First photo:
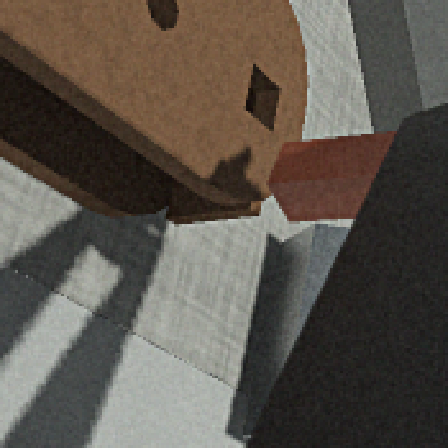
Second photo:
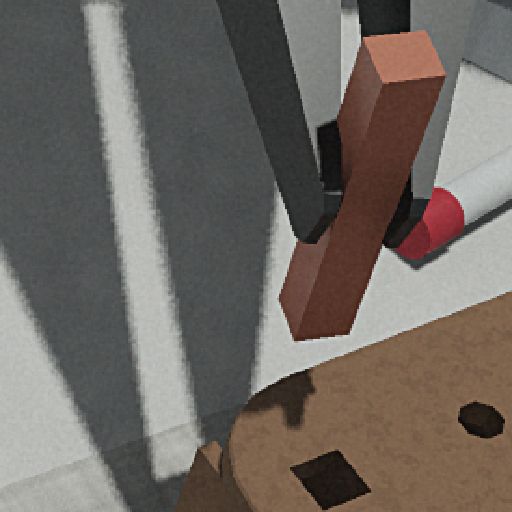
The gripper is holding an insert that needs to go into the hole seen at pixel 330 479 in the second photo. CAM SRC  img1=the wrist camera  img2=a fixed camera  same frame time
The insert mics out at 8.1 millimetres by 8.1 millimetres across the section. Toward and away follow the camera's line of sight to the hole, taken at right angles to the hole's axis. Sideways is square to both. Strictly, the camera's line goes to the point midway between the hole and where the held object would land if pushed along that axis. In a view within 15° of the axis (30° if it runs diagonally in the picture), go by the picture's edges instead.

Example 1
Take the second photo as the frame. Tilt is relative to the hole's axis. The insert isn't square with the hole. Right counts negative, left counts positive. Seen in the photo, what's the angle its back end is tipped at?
2.5°
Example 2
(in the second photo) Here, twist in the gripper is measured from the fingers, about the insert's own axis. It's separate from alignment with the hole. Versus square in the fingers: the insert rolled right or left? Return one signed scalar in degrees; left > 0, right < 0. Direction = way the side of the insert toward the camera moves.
-9.8
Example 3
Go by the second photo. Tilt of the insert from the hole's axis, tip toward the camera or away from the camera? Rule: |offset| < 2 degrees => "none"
away
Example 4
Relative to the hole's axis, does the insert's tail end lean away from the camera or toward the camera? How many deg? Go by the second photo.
toward, 3.1 degrees
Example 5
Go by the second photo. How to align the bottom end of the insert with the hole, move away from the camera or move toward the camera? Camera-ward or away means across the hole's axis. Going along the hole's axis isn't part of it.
toward
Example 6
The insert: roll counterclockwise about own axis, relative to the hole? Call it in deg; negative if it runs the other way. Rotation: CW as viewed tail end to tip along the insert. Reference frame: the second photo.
-17.8
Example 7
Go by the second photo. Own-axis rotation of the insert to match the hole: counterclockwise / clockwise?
counterclockwise
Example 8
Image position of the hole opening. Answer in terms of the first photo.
[263, 98]
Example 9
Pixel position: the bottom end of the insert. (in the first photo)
[286, 182]
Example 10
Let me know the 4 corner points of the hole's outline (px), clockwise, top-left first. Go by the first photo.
[253, 63], [280, 88], [272, 133], [244, 108]
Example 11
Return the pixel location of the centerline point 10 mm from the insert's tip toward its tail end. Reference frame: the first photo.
[349, 177]
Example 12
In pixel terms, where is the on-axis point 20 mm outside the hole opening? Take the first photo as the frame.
[370, 80]
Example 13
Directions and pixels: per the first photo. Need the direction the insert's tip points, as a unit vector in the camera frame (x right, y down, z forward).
[-0.92, 0.12, 0.36]
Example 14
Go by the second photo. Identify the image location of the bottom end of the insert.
[313, 316]
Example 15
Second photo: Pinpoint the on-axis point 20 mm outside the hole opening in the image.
[373, 390]
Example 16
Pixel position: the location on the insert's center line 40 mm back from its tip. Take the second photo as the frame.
[384, 114]
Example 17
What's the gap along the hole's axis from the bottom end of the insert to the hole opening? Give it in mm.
12 mm
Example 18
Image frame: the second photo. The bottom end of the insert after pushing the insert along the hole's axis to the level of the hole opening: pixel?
[290, 370]
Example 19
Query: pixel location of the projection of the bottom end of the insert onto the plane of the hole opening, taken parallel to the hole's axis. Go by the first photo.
[218, 190]
